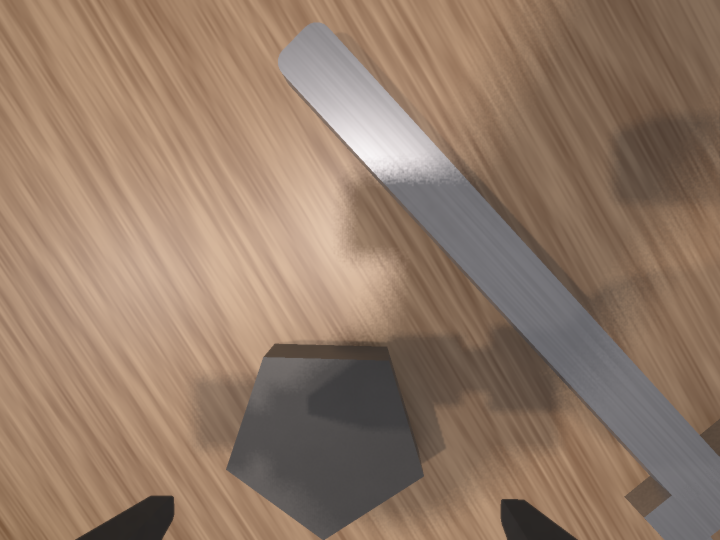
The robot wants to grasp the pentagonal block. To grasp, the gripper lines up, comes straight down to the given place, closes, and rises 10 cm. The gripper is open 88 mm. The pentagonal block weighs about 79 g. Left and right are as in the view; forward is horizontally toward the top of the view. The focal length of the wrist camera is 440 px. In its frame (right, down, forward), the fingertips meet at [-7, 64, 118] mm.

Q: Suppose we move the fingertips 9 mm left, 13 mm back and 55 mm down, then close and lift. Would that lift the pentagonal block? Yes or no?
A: No
